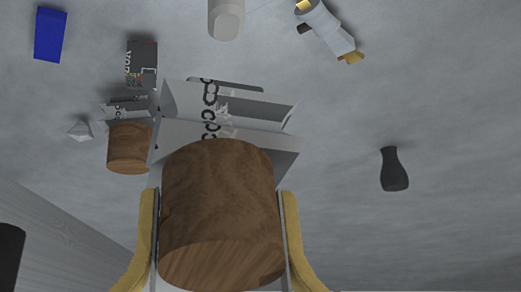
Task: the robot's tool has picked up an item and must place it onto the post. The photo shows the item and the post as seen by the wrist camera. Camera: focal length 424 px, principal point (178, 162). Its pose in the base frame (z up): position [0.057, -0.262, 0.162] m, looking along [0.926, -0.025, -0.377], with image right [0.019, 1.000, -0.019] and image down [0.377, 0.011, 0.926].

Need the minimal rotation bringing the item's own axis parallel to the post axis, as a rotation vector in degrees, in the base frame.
[0, 15, 0]
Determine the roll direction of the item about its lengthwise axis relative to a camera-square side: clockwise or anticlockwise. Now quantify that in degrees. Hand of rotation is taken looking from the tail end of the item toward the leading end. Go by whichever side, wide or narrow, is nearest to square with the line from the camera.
16° clockwise
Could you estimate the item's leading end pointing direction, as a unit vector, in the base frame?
[0.25, 0.00, -0.97]
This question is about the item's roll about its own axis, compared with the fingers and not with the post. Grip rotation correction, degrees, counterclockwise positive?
+11°
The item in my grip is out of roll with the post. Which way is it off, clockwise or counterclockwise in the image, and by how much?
Clockwise, by 11°.
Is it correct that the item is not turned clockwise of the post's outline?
No
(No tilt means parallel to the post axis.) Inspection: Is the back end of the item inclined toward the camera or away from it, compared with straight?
The back end is inclined 15° toward the camera.
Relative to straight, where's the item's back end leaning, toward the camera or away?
It's leaning toward the camera.
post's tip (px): (226, 28)
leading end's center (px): (214, 115)
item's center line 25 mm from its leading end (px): (216, 180)
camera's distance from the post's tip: 15.6 cm
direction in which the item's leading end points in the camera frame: [0.02, -0.80, 0.60]
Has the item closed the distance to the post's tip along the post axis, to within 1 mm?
no
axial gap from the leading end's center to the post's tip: 34 mm
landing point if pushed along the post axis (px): (212, 28)
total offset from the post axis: 5 mm
